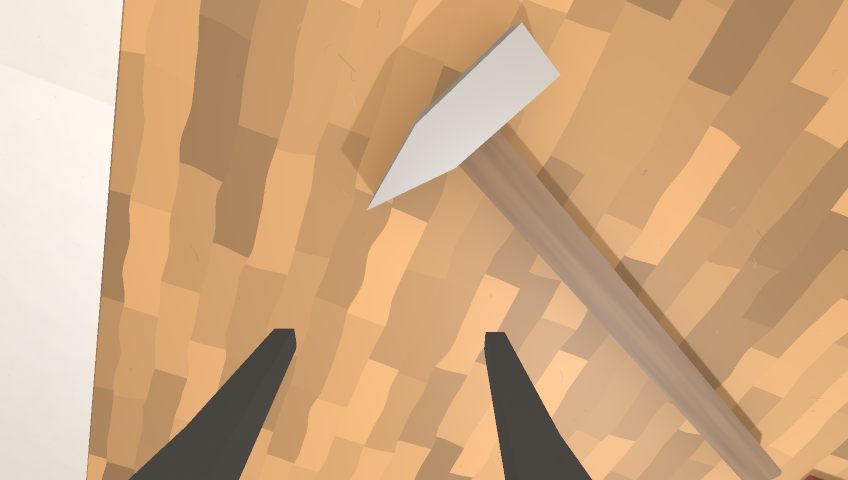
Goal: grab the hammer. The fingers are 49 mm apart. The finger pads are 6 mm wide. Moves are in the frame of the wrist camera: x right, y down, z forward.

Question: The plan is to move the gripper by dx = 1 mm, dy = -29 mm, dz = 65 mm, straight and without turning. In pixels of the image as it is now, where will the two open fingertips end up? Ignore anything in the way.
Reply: [347, 231] and [464, 233]

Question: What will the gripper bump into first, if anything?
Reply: Nothing

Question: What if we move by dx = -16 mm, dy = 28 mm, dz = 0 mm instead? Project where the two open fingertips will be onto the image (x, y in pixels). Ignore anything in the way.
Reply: [233, 446] and [422, 450]

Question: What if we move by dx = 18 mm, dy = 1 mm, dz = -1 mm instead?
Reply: [365, 343] and [557, 346]

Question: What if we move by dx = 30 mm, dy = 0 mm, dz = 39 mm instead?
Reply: [413, 310] and [552, 313]

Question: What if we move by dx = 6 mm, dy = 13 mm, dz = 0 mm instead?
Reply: [319, 388] and [508, 391]
